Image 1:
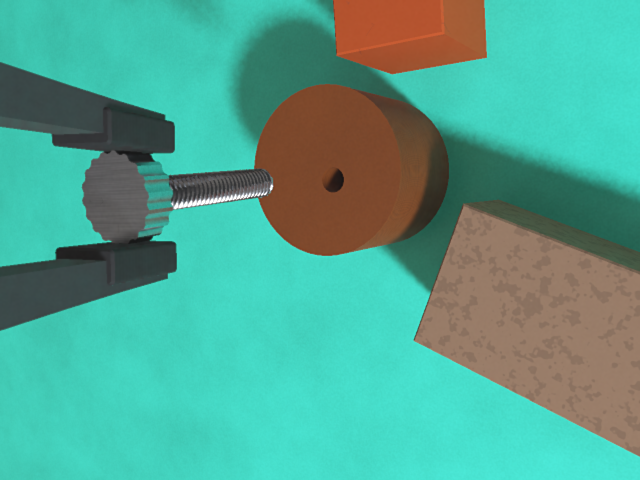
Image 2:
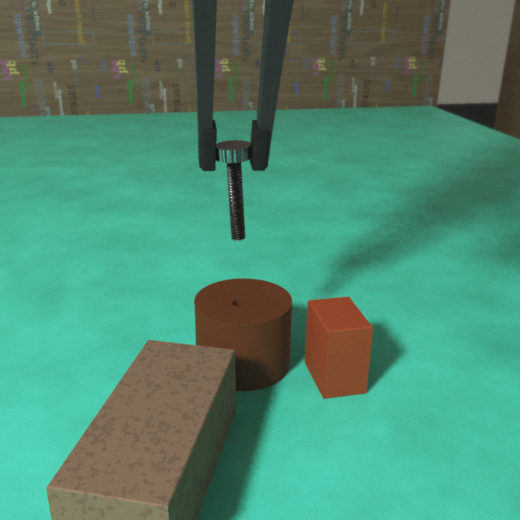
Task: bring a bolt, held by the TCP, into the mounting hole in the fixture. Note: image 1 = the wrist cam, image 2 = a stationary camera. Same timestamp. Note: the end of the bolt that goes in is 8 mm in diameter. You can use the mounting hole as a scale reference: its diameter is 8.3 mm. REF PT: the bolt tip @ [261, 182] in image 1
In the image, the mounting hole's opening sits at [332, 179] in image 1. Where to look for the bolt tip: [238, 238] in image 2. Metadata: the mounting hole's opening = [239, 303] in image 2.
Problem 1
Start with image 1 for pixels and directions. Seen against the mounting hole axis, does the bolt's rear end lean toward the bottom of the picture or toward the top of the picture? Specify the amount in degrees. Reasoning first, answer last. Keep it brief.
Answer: Tip at [261, 182]
50 mm back along its center line: [120, 197]
If it were straight, that would be at [115, 184]
The difference has a component of 13.6 px toward the bottom of the picture
At about 4.92 px/mm, that's 13.6 / 4.92 = 2.8 mm
Its rear end leans asin(2.8 / 50) = 3° that way, so its tip points toward the top of the picture
Final answer: down, 3°
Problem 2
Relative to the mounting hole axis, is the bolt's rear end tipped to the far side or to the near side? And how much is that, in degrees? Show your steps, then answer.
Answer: If it were straight, the bolt would be seen about 37° from end-on
It's seen about 35° from end-on
Its rear end leans 37 - 35 = 2° to the near side, so its tip points to the far side
Final answer: near side, 2°
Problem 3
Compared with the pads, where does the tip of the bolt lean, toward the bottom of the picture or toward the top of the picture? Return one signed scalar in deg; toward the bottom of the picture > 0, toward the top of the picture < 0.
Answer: -5
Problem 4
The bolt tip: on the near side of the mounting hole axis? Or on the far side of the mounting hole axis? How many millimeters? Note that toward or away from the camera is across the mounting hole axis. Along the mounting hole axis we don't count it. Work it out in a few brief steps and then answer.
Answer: Image 1: tip at [261, 182], mounting hole at [332, 179]
Image 2: tip at [238, 238], mounting hole at [239, 303]
Let g be the gap along the axis, d the offset away from image 1's camera, and s the offset downward in image 1
s ≈ 0.7 mm
In image 1 it looks 19.4 mm out along the axis: 0.5 g + 0.86 d = 19.4
In image 2 it looks 35.1 mm out along the axis: 0.88 g + 0.47 d - 0.06 s = 35.1
Solving: g = 40.4 mm, d = -1.0 mm
Final answer: near side, 1.0 mm
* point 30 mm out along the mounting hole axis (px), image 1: [280, 180]
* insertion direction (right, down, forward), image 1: [0.51, -0.09, 0.86]
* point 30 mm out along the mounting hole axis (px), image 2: [239, 254]
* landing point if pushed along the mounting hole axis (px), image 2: [238, 303]
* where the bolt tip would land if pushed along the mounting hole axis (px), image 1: [335, 181]
